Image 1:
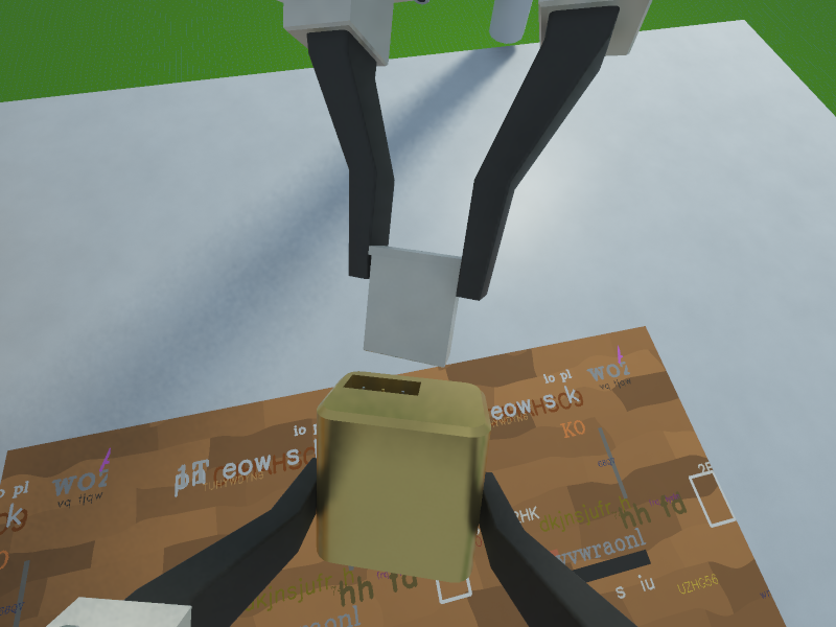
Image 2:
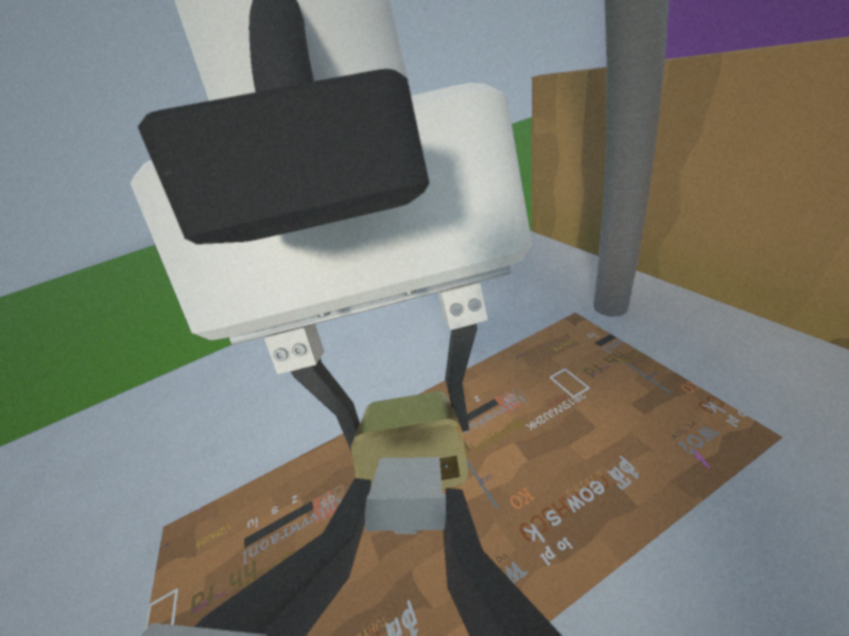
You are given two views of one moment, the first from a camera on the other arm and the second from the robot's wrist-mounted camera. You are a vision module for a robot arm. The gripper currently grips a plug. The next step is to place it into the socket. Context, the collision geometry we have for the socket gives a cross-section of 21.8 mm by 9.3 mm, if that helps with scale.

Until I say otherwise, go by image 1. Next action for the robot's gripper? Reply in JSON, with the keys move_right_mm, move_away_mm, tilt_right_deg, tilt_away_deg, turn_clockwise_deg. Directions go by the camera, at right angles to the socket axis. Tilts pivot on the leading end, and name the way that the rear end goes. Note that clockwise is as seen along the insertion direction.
{"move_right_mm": -6.1, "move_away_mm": 10.3, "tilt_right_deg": -3, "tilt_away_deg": 2, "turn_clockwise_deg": -8}

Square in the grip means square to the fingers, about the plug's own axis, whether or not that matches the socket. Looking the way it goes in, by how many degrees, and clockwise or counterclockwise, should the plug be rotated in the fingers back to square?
It should be rotated 7° clockwise back to square.

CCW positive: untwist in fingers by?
-7°

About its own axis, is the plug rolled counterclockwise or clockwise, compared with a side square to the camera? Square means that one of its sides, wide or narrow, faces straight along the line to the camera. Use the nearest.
clockwise

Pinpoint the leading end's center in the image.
[407, 353]

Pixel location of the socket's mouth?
[383, 384]

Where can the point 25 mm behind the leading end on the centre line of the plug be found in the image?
[419, 256]

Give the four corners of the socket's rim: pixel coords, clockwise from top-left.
[352, 374], [421, 382], [418, 395], [342, 387]

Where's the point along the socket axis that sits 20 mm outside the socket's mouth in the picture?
[386, 319]

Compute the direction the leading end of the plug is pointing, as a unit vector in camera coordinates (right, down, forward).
[-0.12, 0.96, 0.24]

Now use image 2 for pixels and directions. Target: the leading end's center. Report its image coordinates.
[410, 469]

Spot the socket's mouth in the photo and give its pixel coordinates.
[432, 470]

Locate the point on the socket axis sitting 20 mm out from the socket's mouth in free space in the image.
[436, 500]

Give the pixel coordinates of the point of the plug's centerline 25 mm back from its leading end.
[405, 512]

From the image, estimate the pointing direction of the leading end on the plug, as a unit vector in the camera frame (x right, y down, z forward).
[0.01, -0.03, 1.00]

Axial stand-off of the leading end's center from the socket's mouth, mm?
14 mm

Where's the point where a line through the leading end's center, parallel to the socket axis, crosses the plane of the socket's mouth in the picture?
[409, 451]

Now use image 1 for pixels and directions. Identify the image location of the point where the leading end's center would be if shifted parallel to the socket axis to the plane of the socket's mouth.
[404, 402]

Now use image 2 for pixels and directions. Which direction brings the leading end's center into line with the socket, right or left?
right

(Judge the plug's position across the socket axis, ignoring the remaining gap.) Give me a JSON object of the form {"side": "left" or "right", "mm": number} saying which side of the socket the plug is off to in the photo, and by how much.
{"side": "left", "mm": 8}
